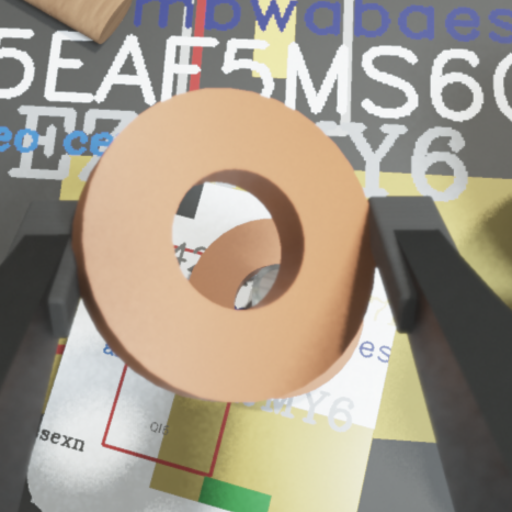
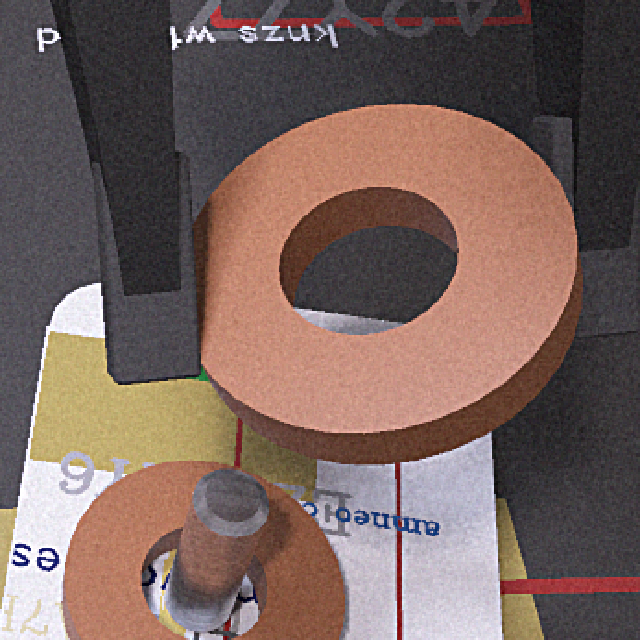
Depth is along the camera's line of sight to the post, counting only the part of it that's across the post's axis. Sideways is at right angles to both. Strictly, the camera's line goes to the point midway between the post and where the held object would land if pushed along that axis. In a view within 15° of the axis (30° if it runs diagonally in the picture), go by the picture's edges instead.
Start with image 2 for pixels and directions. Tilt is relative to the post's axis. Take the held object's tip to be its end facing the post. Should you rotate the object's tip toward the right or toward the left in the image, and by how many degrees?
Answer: Toward the left, 21°
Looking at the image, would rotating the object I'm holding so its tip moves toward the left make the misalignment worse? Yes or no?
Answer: No
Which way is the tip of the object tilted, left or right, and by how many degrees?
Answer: Right, 21 degrees
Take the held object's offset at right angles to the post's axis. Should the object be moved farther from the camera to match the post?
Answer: No
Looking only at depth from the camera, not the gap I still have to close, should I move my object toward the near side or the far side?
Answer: Toward the near side.
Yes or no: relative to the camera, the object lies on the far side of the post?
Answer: Yes
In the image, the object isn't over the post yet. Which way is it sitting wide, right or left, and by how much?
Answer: Right, 9.2 mm
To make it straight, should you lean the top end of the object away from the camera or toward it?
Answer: away
